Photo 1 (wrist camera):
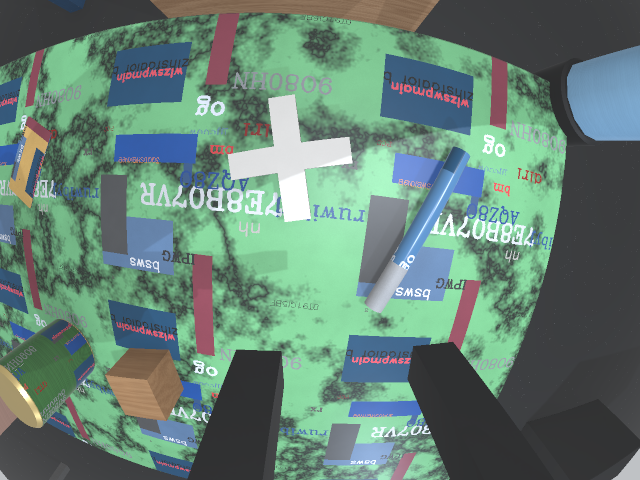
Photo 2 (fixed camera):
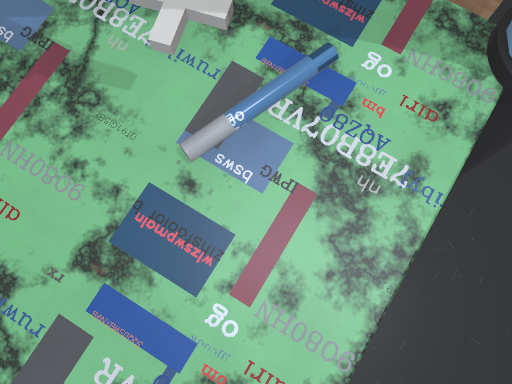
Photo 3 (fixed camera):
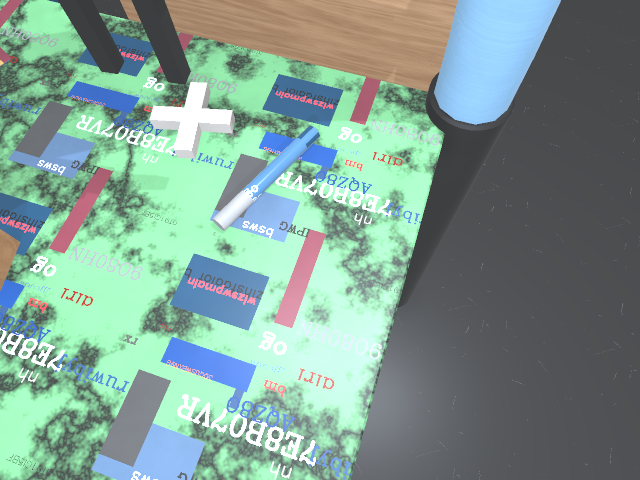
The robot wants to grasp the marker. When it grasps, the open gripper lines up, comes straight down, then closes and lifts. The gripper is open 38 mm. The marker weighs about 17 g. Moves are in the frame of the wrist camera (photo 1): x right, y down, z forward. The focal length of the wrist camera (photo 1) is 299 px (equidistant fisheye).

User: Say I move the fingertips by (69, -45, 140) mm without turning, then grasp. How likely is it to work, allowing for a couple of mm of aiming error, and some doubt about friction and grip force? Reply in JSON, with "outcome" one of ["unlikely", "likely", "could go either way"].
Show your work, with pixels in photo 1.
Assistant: Open fingertips: (396, 229) and (441, 229)
Their height above the table: 3 mm
Way in: clear.
The fingers overlap it by 13 mm from their tips.
Width at the pads: 24 mm
Once gripped, the pads press on it head-on.
Weight: about 17 g
Center of mass: (419, 231), 0 mm horizontally from the middle of where it's gripped
The pads can hold that.
Answer: {"outcome": "likely"}
